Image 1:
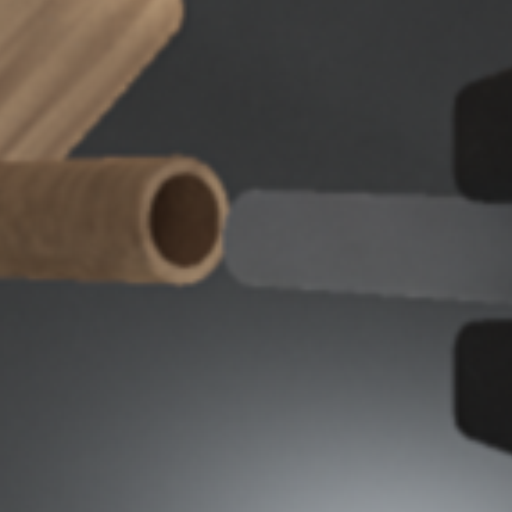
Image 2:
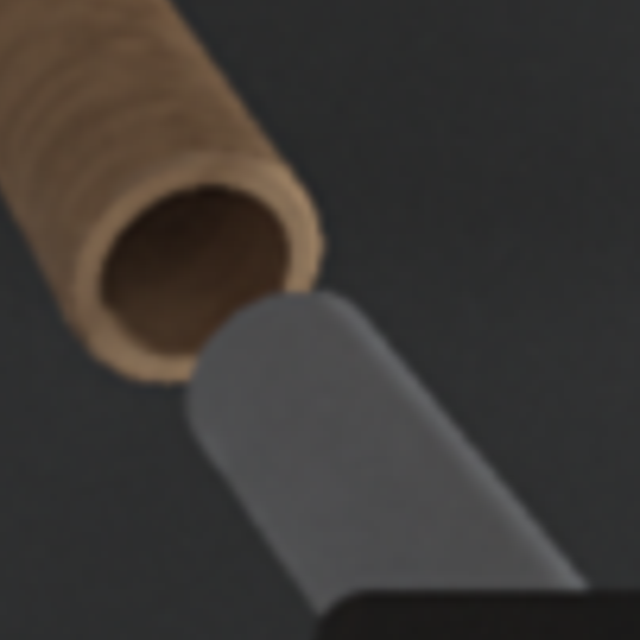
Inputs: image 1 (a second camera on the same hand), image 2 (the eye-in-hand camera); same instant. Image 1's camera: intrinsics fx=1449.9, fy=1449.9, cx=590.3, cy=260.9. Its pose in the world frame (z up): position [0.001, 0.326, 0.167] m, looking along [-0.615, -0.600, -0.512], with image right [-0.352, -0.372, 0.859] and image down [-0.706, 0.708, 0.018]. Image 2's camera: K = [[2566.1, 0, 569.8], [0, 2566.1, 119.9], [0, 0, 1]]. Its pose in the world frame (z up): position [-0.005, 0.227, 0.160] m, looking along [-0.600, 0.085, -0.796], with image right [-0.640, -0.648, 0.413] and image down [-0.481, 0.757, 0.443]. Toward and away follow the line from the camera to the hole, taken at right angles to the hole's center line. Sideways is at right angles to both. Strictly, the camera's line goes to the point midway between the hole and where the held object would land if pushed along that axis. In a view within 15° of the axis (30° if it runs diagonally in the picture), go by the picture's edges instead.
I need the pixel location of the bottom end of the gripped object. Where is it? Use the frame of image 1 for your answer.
[253, 238]
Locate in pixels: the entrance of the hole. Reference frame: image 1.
[185, 220]
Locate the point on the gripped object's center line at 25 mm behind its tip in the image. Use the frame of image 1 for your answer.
[479, 249]
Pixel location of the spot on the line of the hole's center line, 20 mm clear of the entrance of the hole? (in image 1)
[344, 221]
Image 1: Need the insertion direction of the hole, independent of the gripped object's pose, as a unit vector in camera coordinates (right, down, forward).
[-0.86, -0.02, 0.51]
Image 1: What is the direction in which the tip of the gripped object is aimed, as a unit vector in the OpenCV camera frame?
[-0.90, -0.05, 0.44]
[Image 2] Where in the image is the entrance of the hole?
[196, 272]
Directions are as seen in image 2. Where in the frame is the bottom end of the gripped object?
[281, 377]
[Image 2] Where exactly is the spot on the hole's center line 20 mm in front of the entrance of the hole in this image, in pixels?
[343, 514]
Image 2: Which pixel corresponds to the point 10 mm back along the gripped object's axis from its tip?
[376, 503]
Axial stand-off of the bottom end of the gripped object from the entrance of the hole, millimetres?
7 mm
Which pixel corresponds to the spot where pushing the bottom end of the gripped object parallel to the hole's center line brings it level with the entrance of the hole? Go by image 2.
[230, 294]
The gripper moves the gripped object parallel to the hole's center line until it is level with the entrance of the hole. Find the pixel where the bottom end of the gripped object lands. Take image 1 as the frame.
[197, 237]
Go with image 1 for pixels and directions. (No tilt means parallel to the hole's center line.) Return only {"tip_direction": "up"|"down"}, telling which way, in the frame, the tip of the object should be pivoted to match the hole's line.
{"tip_direction": "down"}
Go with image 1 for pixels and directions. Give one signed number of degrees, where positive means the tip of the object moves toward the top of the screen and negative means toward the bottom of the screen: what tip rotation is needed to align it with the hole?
-1.7
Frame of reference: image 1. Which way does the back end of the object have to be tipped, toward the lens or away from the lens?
Toward the lens
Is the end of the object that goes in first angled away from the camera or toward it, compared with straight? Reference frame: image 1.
toward
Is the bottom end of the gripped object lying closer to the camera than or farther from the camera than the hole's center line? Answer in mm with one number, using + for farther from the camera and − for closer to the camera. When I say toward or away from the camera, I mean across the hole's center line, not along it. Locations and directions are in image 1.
2
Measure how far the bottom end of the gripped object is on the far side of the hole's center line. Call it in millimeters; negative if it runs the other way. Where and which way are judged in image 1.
2
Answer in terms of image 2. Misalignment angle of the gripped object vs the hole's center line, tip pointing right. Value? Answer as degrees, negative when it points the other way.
-3.5
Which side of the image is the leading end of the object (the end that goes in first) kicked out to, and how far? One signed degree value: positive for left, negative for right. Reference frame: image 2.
3.5°
